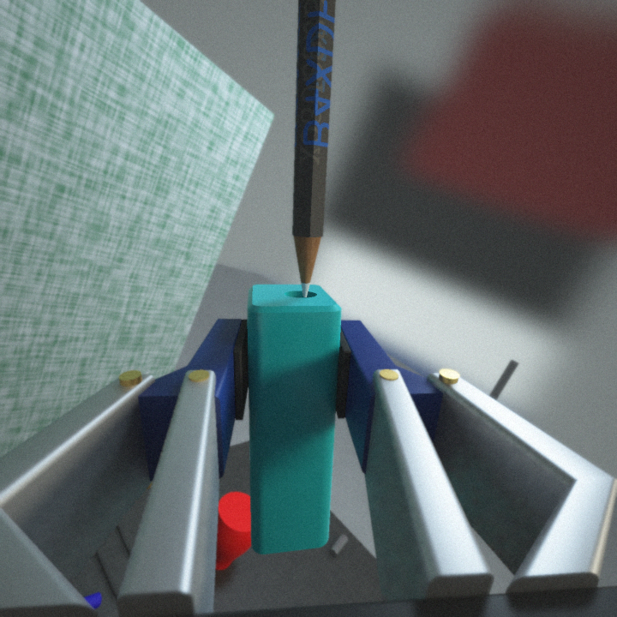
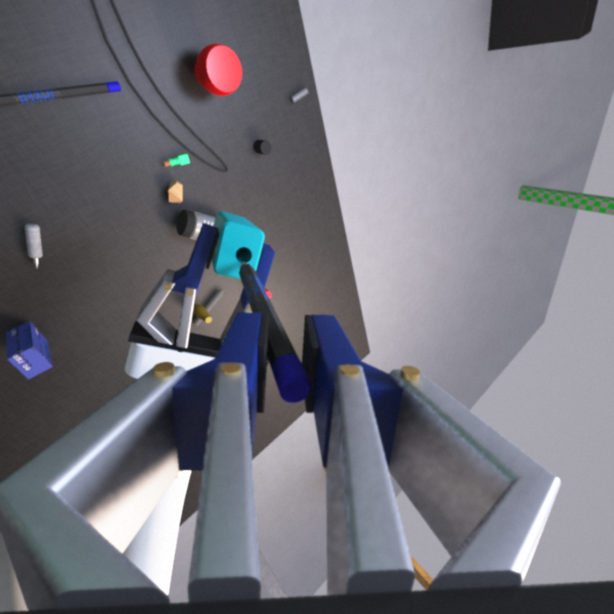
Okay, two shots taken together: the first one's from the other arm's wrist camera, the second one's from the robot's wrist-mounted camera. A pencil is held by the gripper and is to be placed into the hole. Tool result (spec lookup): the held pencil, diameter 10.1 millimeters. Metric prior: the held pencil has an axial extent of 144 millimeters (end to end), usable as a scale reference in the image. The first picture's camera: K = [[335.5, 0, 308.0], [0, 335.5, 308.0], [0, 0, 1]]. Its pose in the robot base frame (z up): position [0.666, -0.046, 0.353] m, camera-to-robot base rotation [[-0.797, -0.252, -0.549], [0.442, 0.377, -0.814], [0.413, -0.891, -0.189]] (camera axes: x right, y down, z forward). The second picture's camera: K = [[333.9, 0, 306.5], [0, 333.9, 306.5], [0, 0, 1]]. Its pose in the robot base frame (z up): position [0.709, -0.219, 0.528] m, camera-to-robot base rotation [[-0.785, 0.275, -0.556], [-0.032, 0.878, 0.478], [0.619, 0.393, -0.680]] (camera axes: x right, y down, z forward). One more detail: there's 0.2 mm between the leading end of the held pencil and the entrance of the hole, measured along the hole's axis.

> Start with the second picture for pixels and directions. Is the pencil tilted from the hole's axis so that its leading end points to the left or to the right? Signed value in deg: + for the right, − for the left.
1
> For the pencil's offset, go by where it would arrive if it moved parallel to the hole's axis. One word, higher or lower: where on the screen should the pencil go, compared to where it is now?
higher
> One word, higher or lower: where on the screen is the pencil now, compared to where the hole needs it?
lower
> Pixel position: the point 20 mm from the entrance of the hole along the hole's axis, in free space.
[247, 261]
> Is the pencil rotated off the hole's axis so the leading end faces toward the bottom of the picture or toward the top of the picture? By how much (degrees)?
3° up
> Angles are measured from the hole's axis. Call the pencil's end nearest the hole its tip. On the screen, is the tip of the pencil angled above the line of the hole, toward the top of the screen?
Yes
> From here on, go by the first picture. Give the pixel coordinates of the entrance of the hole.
[300, 294]
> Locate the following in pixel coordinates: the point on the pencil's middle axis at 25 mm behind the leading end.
[308, 216]
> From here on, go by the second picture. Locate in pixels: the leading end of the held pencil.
[243, 262]
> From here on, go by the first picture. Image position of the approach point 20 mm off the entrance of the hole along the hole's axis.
[302, 233]
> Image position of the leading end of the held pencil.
[304, 297]
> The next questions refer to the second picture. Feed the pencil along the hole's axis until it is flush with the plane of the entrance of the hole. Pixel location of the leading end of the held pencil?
[243, 262]
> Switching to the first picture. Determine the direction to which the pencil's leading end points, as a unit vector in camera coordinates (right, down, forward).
[-0.04, 0.95, 0.31]
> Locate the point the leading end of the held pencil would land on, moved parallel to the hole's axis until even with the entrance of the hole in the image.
[304, 297]
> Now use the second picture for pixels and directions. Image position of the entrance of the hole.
[243, 255]
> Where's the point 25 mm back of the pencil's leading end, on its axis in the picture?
[247, 273]
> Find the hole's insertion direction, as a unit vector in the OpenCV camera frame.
[-0.29, -0.34, 0.90]
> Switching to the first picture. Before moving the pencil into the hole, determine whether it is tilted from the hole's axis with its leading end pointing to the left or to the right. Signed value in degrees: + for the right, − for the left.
-1
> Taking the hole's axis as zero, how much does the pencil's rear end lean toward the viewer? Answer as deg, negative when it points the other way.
3
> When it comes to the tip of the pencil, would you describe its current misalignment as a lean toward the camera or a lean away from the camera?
Away
